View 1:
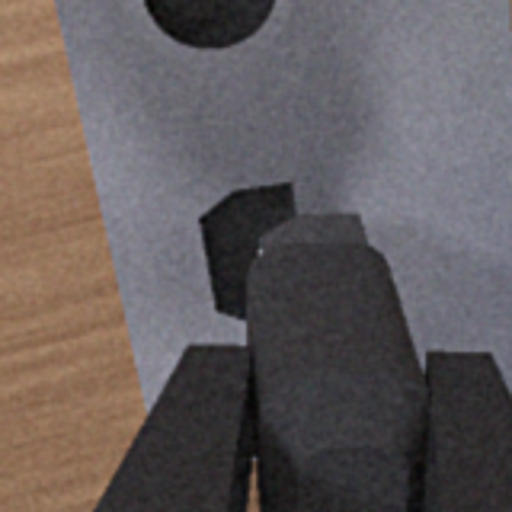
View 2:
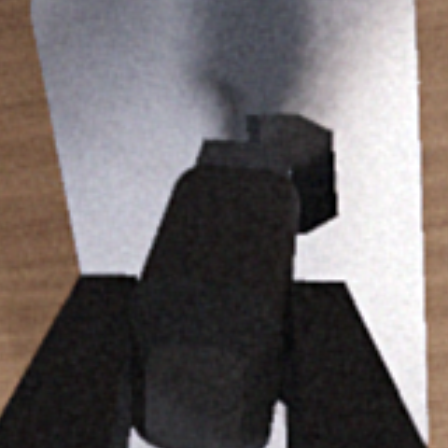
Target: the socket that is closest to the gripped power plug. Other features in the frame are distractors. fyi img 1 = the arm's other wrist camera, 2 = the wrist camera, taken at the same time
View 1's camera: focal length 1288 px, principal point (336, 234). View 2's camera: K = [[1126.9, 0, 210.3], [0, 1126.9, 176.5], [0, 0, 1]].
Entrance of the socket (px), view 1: (254, 258)
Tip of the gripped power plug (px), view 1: (308, 284)
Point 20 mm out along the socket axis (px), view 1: (263, 328)
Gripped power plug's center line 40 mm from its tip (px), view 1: (341, 456)
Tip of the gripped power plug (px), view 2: (245, 204)
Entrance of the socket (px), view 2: (294, 175)
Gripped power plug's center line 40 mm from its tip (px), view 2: (206, 354)
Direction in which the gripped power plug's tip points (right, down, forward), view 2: [0.15, -0.47, 0.87]
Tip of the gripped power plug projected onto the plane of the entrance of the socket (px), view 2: (252, 175)
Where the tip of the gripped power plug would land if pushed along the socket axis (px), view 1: (301, 252)
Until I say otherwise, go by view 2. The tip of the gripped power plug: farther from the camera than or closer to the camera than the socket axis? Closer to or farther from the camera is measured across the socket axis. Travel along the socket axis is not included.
Farther
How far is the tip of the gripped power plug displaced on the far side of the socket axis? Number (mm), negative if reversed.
1.7
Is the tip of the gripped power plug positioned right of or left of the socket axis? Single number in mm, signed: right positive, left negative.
-6.9
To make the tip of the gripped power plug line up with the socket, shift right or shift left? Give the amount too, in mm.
Right, 6.9 mm
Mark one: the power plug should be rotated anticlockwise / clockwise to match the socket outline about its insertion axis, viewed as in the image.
anticlockwise
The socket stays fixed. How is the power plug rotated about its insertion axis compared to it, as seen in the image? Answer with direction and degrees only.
clockwise 8 degrees
